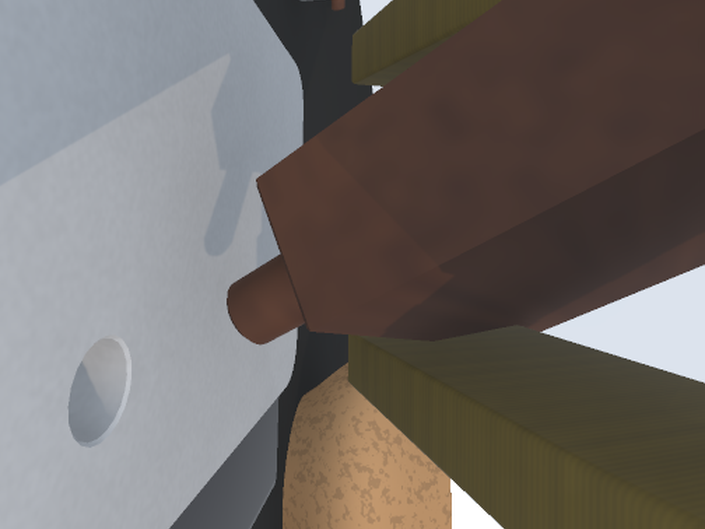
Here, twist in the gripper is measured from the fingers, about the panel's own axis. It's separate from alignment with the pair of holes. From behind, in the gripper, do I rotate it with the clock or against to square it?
against

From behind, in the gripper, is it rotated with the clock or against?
with

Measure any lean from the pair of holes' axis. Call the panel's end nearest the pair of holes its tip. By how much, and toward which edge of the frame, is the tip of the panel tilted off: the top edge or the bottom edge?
27° toward the bottom edge

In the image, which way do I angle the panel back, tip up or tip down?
Tip up

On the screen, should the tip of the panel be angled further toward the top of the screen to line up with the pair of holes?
Yes

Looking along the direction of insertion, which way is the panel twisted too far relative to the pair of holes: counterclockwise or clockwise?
clockwise

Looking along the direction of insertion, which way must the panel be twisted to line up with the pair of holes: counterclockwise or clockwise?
counterclockwise

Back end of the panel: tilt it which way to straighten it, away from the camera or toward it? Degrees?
Away from the camera, 21°

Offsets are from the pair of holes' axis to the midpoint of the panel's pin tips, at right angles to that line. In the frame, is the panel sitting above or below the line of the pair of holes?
Above

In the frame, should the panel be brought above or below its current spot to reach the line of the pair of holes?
Below

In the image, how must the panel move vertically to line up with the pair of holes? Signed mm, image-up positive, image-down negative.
-2.8 mm

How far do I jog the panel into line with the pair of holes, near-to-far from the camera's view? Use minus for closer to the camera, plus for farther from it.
-10.2 mm

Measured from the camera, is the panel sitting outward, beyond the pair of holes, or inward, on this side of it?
Outward

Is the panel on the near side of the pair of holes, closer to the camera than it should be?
No
